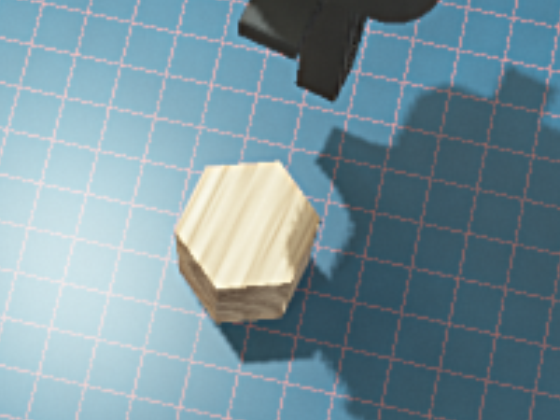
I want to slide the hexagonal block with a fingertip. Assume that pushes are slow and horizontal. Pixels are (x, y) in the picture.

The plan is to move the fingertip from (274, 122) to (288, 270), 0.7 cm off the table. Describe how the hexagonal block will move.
It slides, and turns clockwise by about 55° (seen from above).
